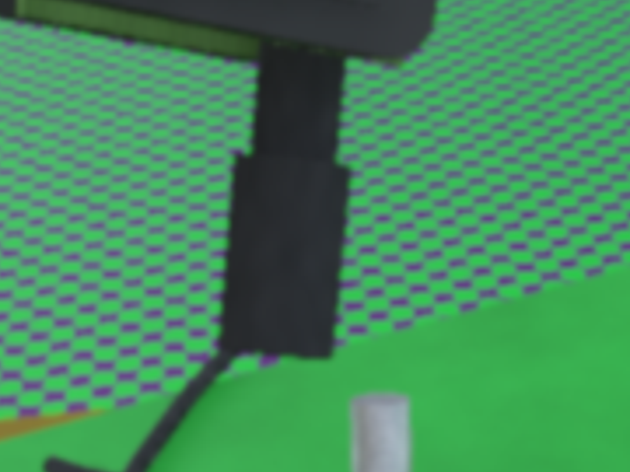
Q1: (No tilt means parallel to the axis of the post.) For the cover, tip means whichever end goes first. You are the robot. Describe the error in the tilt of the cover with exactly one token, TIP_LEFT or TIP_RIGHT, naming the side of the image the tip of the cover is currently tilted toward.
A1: TIP_LEFT

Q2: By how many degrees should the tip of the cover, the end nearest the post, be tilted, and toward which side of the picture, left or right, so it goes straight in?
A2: 8° to the right

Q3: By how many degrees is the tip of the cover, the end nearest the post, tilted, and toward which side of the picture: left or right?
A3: 8° to the left

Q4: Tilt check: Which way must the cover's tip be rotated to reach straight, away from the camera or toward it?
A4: The tip must be rotated 6° away from the camera.

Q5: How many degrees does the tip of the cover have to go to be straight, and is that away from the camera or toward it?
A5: 6°, away from the camera

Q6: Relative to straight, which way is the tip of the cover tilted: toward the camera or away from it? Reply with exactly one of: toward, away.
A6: toward

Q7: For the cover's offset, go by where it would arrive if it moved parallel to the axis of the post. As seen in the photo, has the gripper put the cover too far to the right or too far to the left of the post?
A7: It has put it too far to the left.

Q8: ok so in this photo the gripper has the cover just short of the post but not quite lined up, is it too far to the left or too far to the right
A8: too far to the left

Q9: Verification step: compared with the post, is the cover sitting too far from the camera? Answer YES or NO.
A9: YES

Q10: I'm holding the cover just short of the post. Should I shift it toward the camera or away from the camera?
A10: I should shift it toward the camera.
